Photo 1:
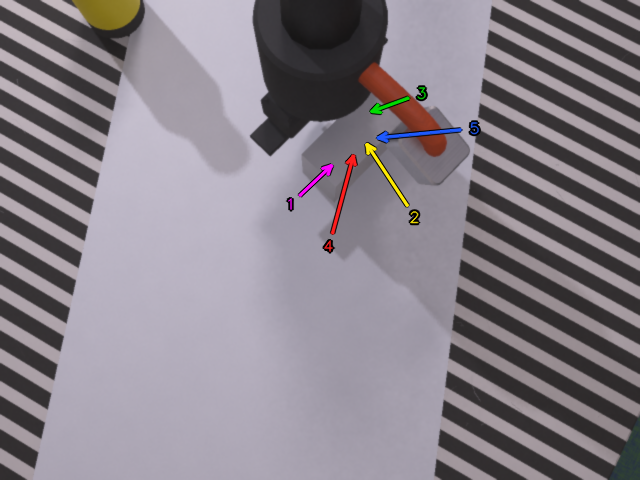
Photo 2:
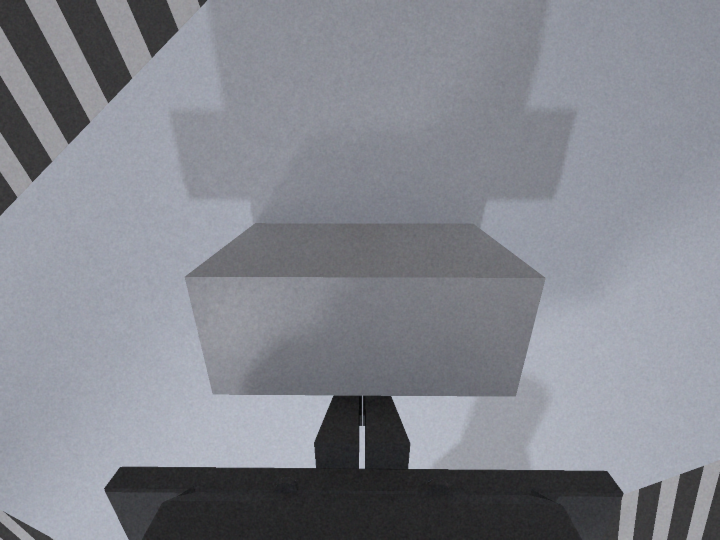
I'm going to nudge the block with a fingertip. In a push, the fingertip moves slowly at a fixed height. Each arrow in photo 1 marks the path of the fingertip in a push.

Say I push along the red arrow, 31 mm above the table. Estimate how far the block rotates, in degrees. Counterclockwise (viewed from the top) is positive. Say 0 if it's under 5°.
-22
